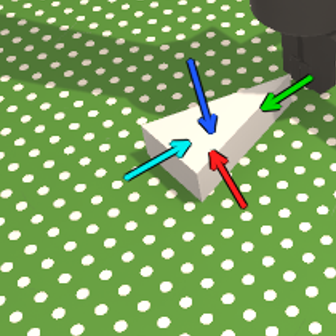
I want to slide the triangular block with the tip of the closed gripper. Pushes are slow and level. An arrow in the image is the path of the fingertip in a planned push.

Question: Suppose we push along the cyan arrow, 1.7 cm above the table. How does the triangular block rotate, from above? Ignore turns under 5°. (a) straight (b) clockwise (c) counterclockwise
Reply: a
